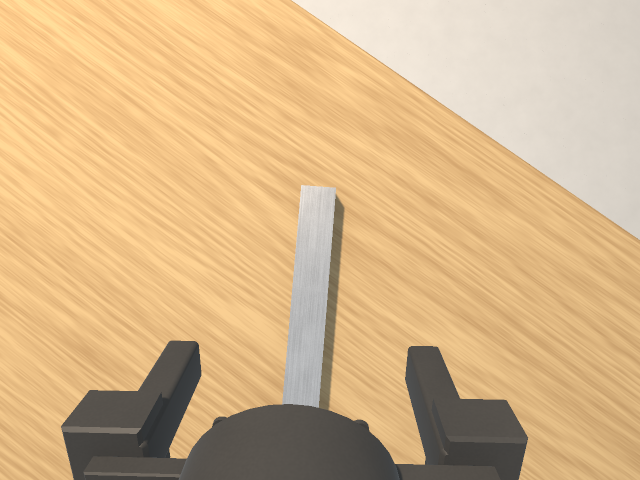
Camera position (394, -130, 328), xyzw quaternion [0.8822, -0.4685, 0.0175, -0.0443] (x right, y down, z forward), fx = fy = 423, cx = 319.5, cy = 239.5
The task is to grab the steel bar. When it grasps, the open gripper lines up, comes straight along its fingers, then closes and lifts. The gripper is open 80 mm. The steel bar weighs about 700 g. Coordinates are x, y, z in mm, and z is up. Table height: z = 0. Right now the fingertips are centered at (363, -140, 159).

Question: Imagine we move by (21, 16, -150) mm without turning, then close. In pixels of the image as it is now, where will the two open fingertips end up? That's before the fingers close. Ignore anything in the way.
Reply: (258, 285) and (365, 287)

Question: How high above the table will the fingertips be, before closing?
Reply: 10 mm

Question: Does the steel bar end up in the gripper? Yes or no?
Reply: Yes
